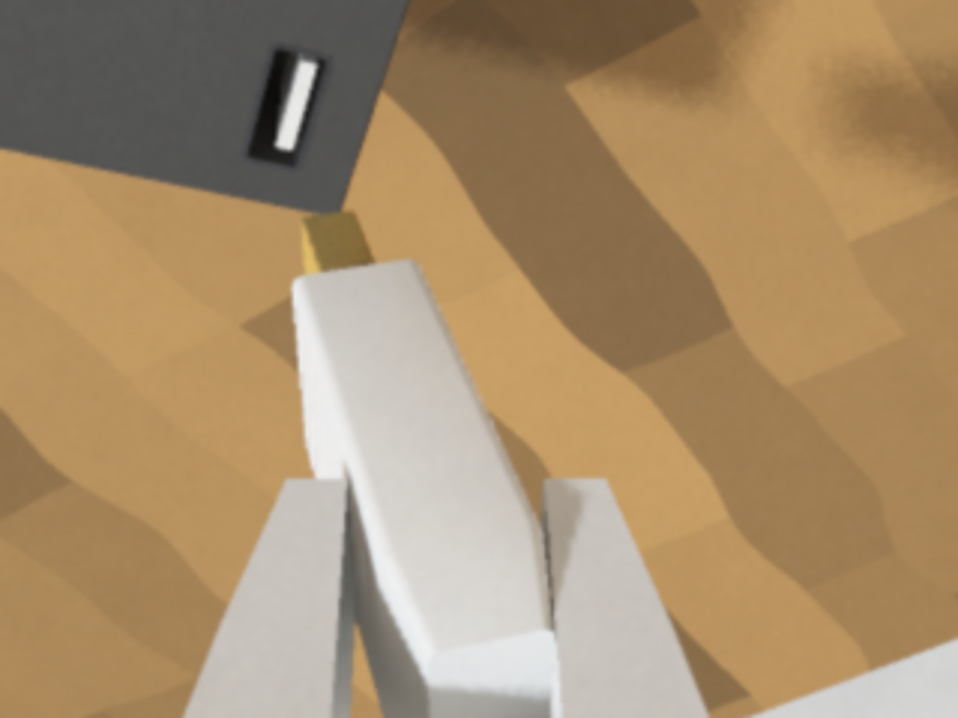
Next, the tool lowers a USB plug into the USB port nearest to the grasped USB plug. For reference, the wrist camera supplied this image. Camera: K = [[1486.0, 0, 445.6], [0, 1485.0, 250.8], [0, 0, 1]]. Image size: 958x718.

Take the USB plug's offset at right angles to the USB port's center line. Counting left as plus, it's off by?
-4.6 mm

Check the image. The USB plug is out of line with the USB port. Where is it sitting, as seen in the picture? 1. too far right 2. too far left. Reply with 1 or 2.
1

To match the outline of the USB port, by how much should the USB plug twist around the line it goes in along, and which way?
Clockwise, 17°.

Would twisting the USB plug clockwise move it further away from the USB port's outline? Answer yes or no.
No

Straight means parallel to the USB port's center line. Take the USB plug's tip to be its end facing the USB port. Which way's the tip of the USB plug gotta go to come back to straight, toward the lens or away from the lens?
Toward

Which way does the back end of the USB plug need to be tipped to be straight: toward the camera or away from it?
The back end needs to be tipped away from the camera.

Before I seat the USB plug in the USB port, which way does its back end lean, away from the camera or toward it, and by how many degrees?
Toward the camera, by 10 degrees.

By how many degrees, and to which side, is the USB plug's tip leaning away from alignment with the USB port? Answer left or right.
11 degrees, left

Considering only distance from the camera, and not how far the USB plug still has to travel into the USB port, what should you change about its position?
Move it closer to the camera

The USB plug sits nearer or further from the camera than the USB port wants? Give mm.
Further, 4.8 mm.
